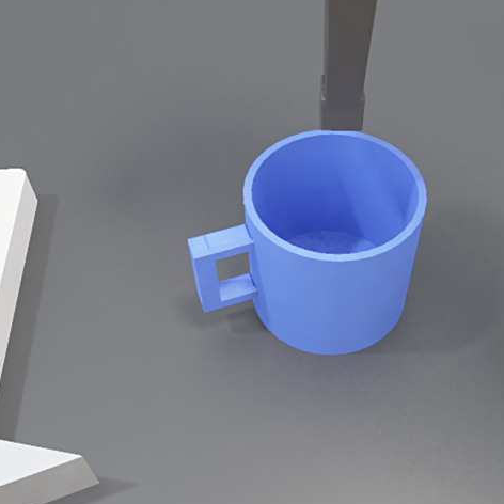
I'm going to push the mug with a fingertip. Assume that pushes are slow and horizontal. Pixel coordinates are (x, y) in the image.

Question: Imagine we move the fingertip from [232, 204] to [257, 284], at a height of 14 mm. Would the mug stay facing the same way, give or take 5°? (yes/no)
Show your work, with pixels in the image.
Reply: In the image, it goes mostly down.
The center of mass is at [320, 254]. Projected to the push's height, it's at [319, 275].
The push's line passes left of the center of mass.
Pushing down, left of the center of mass, turns it counterclockwise.
Answer: no
